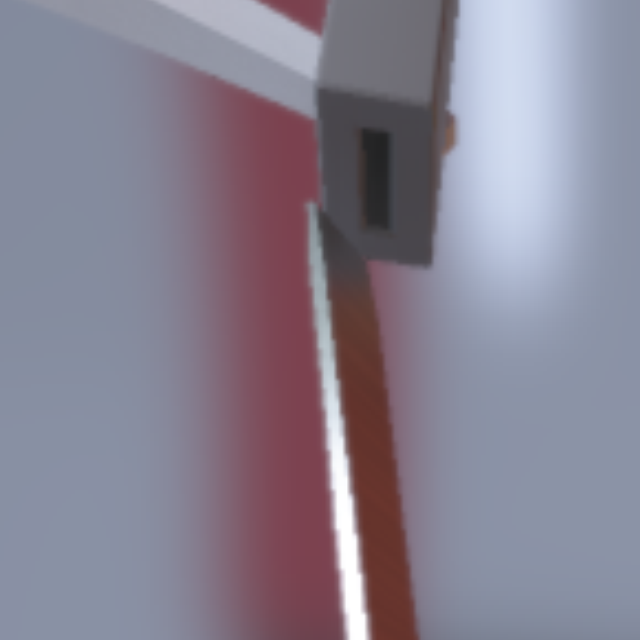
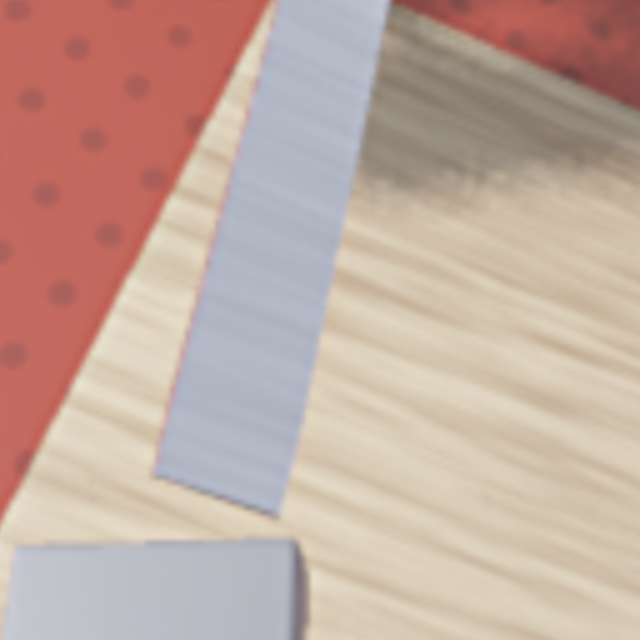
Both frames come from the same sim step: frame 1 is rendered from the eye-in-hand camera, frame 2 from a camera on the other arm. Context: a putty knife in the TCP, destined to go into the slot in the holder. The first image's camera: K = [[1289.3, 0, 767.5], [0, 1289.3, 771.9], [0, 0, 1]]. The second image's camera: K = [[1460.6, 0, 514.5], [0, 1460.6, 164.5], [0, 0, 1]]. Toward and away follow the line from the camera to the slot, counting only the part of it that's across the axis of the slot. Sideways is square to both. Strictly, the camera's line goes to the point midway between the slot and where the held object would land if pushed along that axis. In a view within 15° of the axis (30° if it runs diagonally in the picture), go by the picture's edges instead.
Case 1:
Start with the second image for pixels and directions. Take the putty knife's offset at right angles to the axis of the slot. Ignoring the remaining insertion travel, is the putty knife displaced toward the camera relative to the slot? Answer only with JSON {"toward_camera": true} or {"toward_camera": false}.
{"toward_camera": true}
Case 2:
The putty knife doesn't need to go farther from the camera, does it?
Yes, it does.
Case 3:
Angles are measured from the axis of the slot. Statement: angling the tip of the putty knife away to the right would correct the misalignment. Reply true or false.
true
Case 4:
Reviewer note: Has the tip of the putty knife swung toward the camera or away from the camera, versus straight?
The tip has swung 9° toward the camera.
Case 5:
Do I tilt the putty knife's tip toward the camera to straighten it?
No.
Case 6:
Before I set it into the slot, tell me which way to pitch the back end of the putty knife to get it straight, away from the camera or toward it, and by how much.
Toward the camera by 9°
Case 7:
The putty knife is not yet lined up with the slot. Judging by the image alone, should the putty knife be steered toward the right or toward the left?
Toward the left
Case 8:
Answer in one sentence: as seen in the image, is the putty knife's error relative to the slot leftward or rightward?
Its error is rightward.
